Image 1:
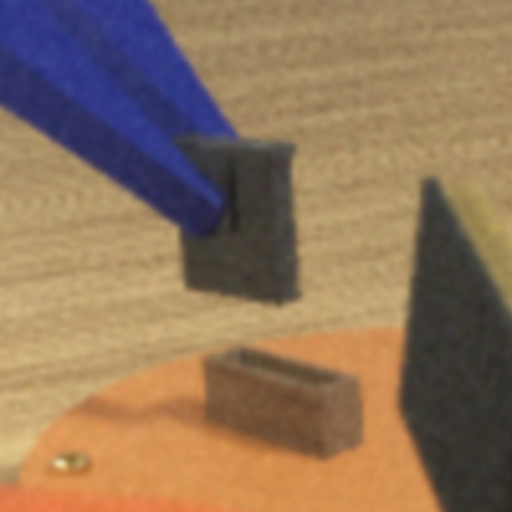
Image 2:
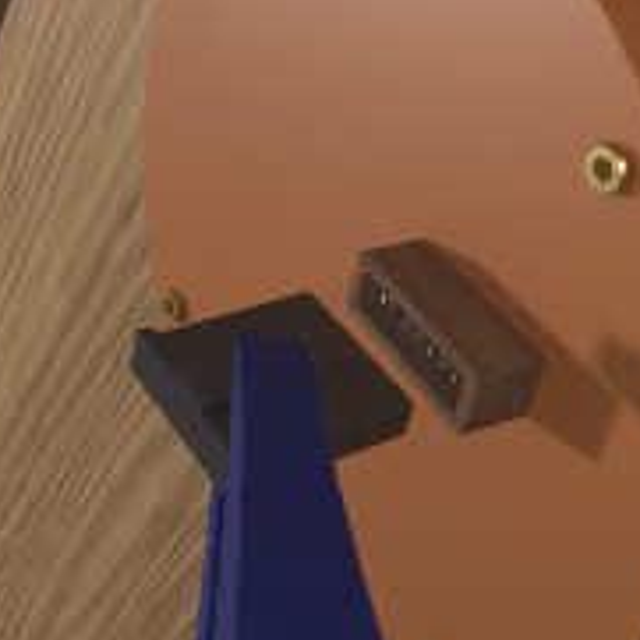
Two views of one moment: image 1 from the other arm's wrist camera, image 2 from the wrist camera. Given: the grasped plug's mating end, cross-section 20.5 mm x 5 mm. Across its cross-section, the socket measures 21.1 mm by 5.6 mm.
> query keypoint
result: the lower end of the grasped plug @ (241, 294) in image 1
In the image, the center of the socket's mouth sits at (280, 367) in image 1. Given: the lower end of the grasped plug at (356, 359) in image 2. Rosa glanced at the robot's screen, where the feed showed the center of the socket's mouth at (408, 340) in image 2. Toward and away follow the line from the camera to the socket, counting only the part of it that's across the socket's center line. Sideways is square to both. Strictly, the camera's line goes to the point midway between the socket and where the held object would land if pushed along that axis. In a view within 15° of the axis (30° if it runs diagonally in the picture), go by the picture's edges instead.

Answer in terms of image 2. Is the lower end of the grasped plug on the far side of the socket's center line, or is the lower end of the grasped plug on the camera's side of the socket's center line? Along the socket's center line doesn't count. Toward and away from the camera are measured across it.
Camera's side
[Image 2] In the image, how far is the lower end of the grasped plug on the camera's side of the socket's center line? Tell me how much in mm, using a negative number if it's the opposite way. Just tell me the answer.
5
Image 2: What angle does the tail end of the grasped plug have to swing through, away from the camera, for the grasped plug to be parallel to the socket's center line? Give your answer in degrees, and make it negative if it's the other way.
2
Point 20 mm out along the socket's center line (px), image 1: (275, 240)
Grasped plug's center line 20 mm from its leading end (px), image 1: (231, 165)
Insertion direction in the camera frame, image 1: [0.07, 0.98, 0.21]
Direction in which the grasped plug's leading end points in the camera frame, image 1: [0.10, 0.98, 0.16]
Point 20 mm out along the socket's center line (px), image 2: (271, 375)
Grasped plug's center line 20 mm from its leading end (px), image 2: (212, 406)
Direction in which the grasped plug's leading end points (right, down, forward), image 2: [0.83, -0.10, 0.55]
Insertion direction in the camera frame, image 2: [0.86, -0.07, 0.51]
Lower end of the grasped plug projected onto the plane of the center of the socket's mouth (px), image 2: (434, 338)
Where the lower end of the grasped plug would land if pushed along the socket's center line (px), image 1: (244, 367)
